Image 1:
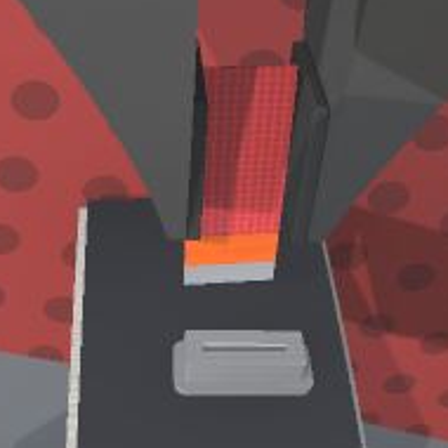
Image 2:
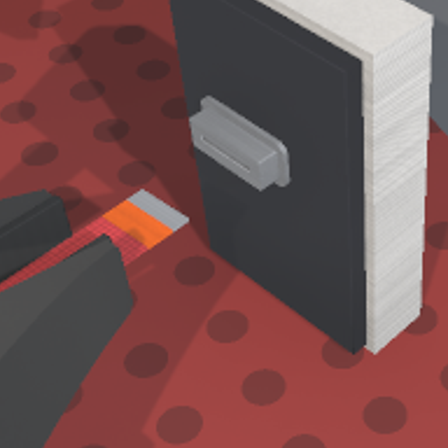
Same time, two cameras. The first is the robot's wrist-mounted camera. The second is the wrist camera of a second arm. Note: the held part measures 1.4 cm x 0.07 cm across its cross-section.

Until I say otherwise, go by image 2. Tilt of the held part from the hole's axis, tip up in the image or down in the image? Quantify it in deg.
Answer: Up, 0.9°
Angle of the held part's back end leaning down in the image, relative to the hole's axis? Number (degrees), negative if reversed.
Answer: 0.9
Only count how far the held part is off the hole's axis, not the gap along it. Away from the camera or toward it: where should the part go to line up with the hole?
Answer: Away from it
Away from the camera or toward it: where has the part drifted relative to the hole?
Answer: Toward it
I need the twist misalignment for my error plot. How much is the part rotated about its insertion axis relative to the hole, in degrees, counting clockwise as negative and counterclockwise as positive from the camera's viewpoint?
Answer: 4.5°
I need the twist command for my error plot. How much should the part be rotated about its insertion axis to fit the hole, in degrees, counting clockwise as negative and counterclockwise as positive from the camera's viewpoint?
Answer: -4.5°
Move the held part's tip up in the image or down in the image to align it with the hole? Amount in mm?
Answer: Up, 1.9 mm
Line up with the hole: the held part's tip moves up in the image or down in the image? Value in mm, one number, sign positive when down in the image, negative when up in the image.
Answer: -1.9
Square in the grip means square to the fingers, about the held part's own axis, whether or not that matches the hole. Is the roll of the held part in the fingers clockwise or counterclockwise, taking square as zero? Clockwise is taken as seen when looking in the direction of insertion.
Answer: Counterclockwise
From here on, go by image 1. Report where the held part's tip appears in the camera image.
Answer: (228, 280)
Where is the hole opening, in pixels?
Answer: (245, 347)
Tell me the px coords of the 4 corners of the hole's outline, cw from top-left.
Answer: (204, 344), (285, 345), (285, 350), (204, 349)
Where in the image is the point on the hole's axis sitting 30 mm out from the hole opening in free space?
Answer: (262, 220)
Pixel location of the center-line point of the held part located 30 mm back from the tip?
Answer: (239, 123)
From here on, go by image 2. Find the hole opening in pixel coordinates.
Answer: (225, 154)
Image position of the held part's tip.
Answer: (165, 204)
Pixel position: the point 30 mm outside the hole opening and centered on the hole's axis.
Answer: (108, 230)
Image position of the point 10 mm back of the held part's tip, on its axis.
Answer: (124, 232)
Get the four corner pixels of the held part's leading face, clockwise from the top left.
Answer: (142, 188), (188, 218), (189, 220), (142, 191)
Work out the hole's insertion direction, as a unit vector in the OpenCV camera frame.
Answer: [0.65, -0.53, 0.54]
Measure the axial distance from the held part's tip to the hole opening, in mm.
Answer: 19.2 mm
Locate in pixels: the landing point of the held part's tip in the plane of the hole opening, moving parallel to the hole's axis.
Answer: (238, 156)
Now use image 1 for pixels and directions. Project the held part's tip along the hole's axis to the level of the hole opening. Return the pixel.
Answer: (220, 357)
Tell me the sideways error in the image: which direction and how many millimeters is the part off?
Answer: Left, 4.1 mm
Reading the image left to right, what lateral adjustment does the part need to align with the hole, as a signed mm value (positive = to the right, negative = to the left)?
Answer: +4.1 mm
